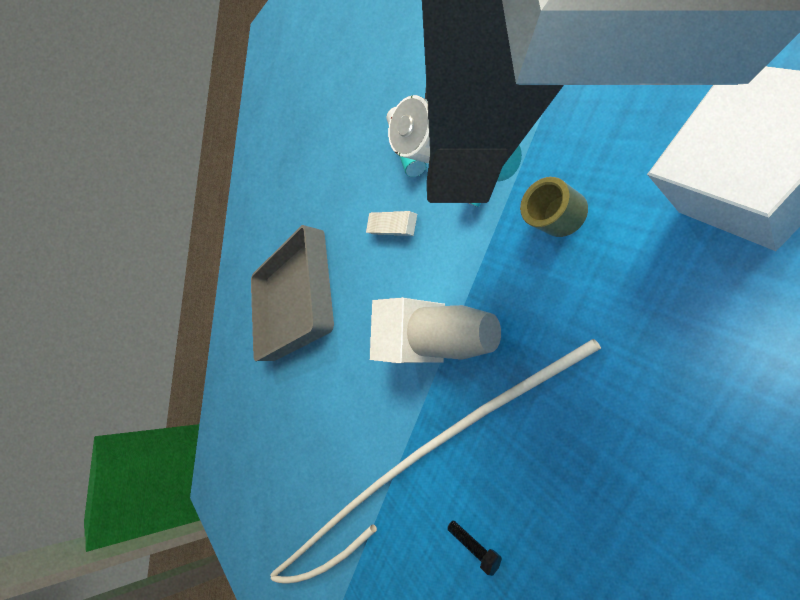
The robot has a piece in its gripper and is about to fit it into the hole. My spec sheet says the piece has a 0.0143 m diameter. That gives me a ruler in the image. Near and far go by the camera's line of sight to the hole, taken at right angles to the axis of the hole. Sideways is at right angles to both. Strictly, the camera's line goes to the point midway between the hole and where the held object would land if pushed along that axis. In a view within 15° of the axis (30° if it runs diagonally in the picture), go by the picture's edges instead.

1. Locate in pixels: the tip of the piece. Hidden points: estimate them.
x=502, y=160

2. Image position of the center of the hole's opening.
x=543, y=201

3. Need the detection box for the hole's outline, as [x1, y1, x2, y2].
[526, 183, 561, 219]

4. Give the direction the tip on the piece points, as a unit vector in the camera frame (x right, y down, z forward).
[0.69, -0.12, 0.71]

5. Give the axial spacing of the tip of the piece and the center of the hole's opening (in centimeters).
3.41 cm

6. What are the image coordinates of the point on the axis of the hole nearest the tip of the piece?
x=497, y=174

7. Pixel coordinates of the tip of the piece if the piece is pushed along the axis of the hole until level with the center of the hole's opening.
x=547, y=189

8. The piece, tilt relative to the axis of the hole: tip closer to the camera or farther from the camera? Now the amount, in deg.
farther, 11°

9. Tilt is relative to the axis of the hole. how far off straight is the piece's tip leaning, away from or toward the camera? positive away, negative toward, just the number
+11°

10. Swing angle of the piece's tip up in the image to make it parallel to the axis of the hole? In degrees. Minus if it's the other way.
-7

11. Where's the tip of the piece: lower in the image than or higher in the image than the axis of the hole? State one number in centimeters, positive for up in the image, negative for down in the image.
0.47

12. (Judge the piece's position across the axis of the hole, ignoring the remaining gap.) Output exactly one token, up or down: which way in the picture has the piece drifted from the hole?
up
